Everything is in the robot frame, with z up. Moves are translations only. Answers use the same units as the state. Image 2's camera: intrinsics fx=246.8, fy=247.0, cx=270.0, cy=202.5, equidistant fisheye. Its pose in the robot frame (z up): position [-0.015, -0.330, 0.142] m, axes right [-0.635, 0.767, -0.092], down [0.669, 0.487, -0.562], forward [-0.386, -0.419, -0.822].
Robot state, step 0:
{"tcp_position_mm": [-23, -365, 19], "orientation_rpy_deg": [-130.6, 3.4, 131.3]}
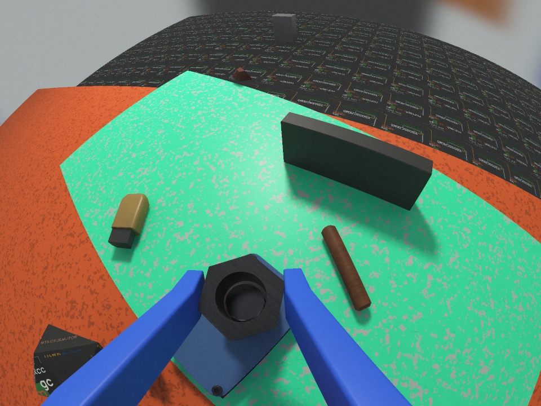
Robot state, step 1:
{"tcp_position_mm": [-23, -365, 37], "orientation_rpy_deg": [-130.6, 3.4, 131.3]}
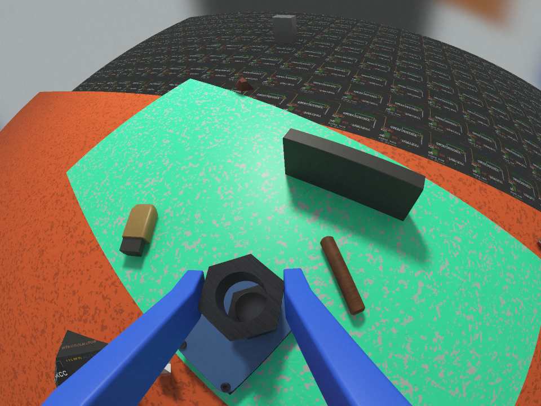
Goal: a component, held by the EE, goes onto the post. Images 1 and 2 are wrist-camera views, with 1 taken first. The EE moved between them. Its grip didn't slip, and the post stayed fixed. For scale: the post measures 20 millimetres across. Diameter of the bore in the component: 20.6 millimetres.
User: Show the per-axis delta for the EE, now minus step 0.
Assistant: [0, 0, 18]

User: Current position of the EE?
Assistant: [-23, -365, 37]

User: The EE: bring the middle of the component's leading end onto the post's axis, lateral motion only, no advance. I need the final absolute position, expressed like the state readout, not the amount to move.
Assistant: [-23, -365, 37]
